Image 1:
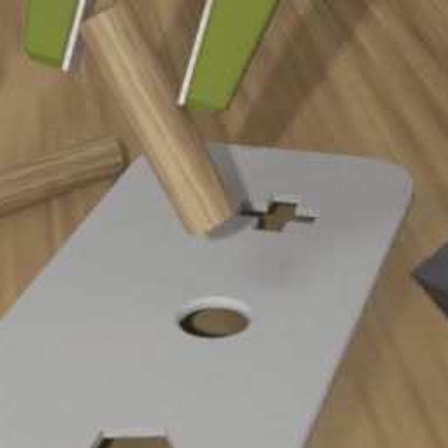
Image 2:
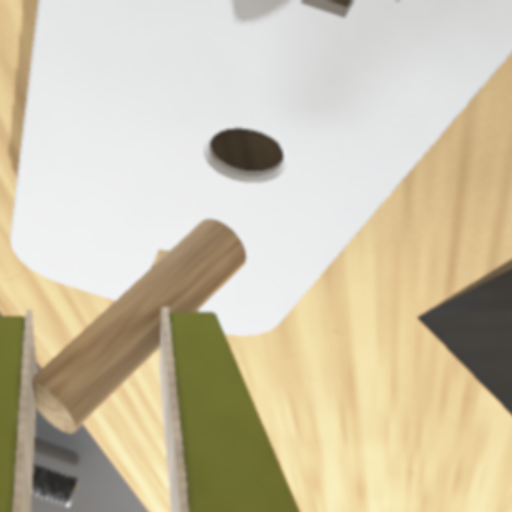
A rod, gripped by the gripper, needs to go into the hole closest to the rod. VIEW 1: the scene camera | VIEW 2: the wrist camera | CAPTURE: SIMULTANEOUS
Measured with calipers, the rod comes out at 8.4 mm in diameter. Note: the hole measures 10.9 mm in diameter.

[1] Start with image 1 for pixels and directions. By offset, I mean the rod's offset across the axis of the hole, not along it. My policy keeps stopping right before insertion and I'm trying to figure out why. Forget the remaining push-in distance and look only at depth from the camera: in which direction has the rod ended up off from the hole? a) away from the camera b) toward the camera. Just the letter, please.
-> a
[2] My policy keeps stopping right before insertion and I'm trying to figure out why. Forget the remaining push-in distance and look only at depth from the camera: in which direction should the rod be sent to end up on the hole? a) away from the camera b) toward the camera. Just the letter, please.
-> b
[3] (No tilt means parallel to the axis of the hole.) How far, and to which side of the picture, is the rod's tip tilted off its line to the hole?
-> 25° to the right
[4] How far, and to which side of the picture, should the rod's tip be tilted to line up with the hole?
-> 25° to the left
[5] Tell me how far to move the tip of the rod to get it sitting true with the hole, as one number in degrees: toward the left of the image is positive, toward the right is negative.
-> 25°
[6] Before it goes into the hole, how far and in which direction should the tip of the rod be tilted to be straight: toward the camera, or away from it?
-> 12° away from the camera
